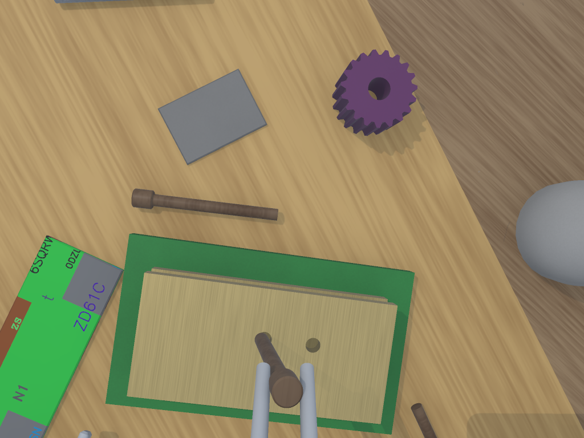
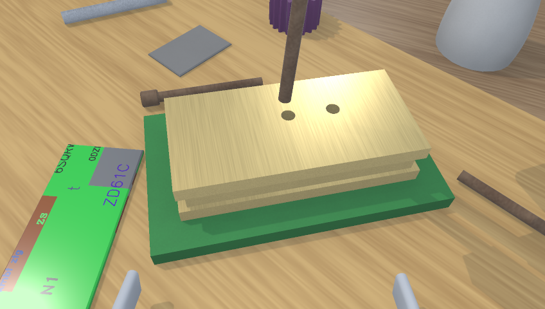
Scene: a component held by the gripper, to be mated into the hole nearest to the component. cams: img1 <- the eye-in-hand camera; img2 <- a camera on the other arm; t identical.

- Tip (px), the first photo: (261, 339)
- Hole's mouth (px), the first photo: (264, 339)
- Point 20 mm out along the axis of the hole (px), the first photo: (265, 352)
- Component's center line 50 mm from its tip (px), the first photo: (279, 375)
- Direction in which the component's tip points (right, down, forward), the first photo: [-0.17, 0.02, 0.99]
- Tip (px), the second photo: (284, 99)
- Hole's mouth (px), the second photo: (288, 115)
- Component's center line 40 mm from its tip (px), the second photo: (298, 13)
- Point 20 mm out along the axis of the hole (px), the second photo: (291, 80)
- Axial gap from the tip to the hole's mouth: 8.4 mm
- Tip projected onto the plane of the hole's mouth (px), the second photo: (283, 112)
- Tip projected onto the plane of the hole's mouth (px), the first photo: (261, 334)
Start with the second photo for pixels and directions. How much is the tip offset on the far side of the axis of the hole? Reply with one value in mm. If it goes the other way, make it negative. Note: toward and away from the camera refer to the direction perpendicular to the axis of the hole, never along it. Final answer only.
1.3
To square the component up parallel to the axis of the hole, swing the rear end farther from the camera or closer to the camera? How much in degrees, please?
Closer, 4°
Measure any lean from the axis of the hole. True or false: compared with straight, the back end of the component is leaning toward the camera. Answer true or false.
false
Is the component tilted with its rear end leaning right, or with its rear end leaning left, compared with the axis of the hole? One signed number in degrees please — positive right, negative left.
4
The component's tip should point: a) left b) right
b
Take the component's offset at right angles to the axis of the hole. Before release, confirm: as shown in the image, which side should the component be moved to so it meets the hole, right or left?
Right
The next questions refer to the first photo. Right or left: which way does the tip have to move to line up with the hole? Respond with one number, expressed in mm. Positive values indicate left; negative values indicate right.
-1.3
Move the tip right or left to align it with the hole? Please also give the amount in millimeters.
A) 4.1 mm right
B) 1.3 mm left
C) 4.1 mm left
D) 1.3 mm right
D
